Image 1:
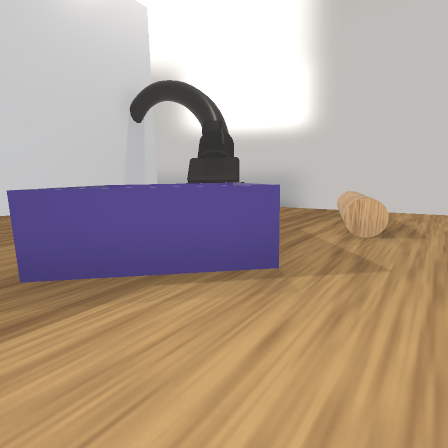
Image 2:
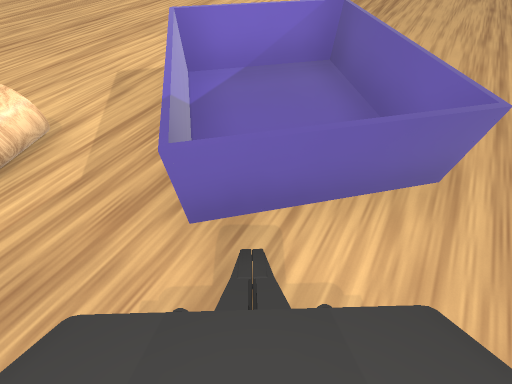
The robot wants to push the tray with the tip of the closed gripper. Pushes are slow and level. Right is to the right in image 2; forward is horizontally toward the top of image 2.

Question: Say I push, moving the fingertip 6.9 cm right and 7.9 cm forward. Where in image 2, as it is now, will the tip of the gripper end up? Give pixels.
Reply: (348, 157)

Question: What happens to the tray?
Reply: It slides, and turns counterclockwise by about 15° (seen from above).
